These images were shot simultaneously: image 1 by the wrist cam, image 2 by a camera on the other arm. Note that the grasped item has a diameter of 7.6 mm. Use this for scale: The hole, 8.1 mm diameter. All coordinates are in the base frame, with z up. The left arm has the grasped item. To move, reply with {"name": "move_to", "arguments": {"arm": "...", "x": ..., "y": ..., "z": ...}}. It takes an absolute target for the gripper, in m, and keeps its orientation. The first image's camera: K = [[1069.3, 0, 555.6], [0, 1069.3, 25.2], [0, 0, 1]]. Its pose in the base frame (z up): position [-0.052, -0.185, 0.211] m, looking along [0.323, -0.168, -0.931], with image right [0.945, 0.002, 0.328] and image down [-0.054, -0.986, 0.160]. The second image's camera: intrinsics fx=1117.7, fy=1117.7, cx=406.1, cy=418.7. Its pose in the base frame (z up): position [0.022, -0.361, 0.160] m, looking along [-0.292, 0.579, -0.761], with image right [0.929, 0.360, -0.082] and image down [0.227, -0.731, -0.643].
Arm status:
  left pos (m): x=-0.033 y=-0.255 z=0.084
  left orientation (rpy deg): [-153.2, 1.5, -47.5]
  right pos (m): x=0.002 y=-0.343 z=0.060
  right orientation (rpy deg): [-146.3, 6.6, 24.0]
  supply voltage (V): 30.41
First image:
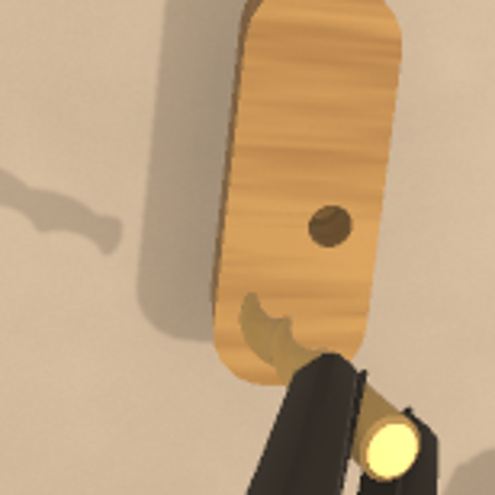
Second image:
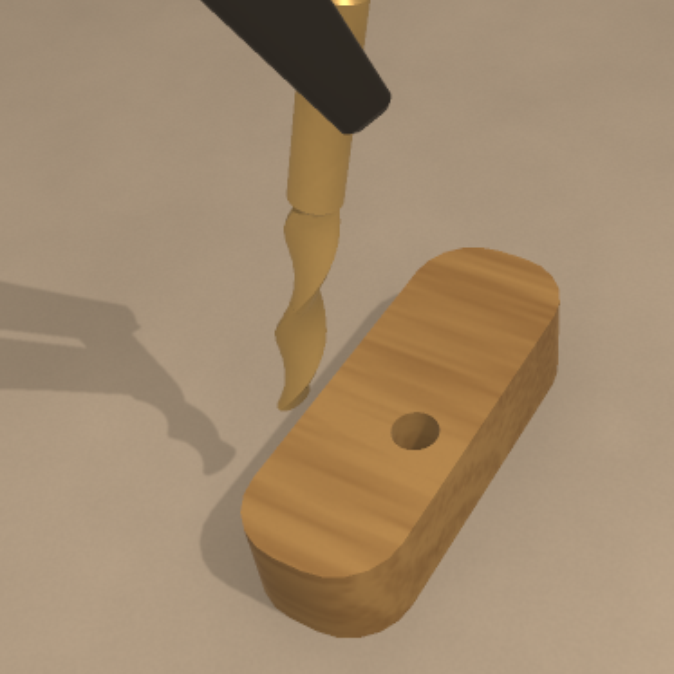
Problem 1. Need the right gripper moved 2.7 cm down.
{"name": "move_to", "arguments": {"arm": "right", "x": 0.002, "y": -0.343, "z": 0.033}}
